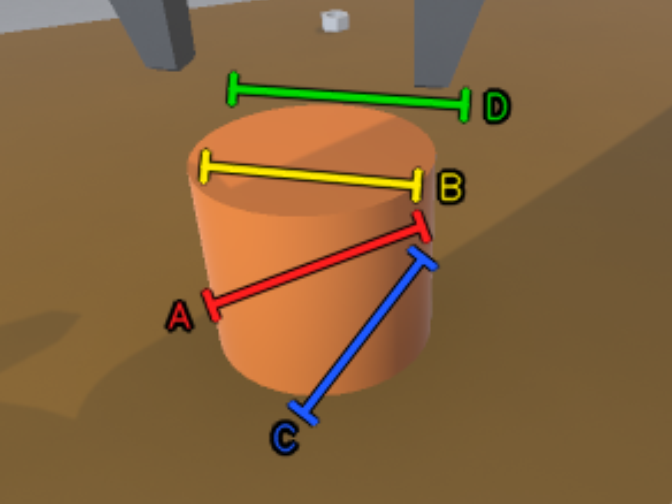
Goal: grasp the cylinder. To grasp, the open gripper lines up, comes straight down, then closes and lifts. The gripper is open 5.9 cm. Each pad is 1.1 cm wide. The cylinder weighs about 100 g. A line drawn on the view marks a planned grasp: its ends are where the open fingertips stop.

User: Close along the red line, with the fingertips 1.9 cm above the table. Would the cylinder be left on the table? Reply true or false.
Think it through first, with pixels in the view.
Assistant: Open fingertips: [211, 305] and [421, 226]
Way in: clear.
The fingers overlap it by 2.9 cm from their tips.
Width at the pads: 5.3 cm
Once gripped, the pads press on it head-on.
Weight: about 100 g
Center of mass: [319, 244], 0.1 cm horizontally from the middle of where it's gripped
The pads can hold that.
Answer: false
